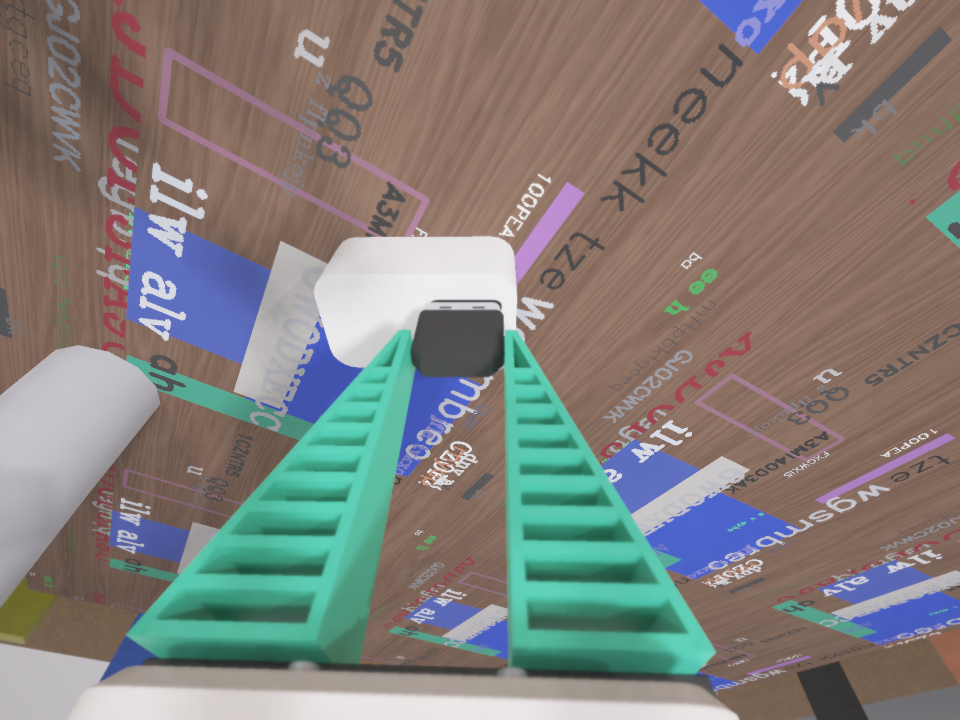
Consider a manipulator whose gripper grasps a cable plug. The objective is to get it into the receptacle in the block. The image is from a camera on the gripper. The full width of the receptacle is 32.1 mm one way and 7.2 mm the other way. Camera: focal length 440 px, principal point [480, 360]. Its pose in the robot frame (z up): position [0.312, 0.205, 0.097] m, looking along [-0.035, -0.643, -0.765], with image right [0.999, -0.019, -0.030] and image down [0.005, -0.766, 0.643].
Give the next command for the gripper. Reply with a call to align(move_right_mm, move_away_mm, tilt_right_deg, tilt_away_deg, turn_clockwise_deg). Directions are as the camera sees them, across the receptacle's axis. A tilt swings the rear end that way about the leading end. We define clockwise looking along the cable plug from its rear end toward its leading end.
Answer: align(1.0, 1.9, 0, 0, 0)
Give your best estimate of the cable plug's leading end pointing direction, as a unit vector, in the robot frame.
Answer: [0.00, 0.00, -1.00]
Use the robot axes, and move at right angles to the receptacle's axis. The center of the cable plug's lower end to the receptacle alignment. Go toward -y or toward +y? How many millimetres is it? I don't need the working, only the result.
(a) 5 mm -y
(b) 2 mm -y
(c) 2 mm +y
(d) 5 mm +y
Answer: b
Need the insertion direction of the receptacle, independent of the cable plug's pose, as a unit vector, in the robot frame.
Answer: [0.00, 0.00, -1.00]
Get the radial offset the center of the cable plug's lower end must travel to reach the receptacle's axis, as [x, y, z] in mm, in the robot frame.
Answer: [0.8, -2.1, 0.0]
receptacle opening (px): [465, 306]
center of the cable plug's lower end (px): [463, 308]
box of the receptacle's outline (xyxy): [428, 299, 501, 313]
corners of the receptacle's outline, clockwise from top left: [428, 299], [501, 299], [501, 313], [430, 313]
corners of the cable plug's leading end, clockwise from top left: [426, 302], [499, 302], [499, 315], [427, 315]
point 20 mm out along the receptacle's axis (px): [462, 333]
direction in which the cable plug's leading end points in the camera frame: [0.03, -0.64, 0.77]
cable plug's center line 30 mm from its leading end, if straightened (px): [458, 352]
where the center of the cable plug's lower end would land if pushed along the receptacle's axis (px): [463, 302]
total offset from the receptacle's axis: 2 mm
